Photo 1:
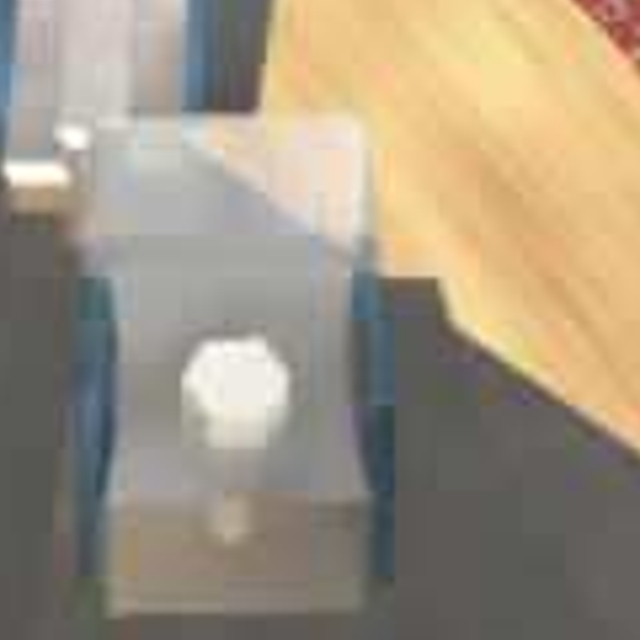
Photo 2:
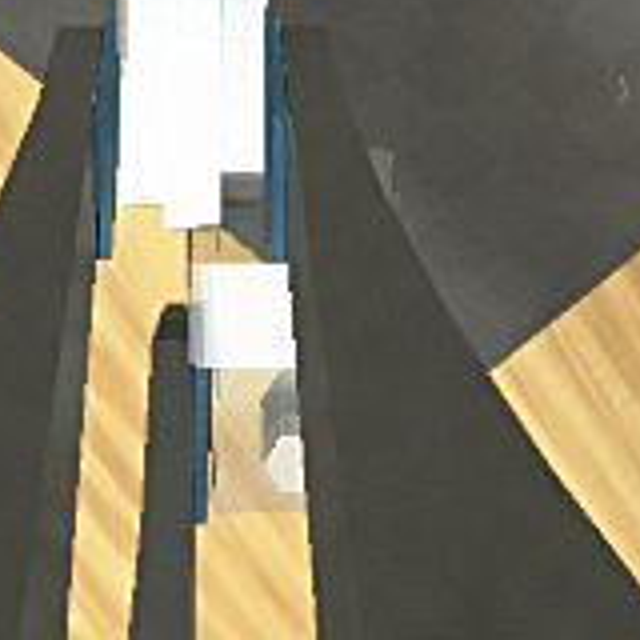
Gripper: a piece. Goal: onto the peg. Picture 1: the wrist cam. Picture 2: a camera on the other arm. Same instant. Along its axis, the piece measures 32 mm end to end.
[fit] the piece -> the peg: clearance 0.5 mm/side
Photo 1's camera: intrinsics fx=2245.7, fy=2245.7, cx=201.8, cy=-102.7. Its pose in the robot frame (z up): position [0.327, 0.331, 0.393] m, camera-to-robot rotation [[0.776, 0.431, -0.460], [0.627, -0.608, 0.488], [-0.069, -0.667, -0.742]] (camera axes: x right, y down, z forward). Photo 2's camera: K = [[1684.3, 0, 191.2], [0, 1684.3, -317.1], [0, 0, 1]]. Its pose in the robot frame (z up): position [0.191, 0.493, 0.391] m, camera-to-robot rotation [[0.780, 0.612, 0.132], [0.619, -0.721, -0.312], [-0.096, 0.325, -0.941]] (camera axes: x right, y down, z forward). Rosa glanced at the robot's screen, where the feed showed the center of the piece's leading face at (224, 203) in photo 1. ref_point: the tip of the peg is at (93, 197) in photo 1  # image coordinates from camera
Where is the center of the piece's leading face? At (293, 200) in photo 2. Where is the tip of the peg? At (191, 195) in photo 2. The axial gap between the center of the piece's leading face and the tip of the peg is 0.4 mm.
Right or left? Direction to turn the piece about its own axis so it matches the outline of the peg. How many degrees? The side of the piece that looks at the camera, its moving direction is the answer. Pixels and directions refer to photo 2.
right, 1 degree

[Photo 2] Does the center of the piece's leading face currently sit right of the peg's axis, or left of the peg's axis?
right

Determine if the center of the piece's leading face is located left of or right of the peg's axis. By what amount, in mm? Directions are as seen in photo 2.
right, 10.6 mm
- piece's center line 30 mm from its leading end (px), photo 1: (235, 533)
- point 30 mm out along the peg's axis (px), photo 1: (76, 525)
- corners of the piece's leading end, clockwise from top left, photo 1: (83, 114), (368, 111), (353, 285), (91, 288)
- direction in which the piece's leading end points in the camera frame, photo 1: [-0.02, -0.68, 0.73]
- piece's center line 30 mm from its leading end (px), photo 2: (296, 447)
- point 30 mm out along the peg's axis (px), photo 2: (191, 443)
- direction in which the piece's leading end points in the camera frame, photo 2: [-0.03, -0.97, -0.24]
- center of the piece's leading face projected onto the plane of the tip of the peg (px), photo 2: (293, 196)
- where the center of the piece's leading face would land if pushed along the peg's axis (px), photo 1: (224, 199)

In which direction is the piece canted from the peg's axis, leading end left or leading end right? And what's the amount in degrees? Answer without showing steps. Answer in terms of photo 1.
left, 1 degree

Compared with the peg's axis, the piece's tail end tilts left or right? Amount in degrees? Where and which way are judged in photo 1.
right, 1 degree
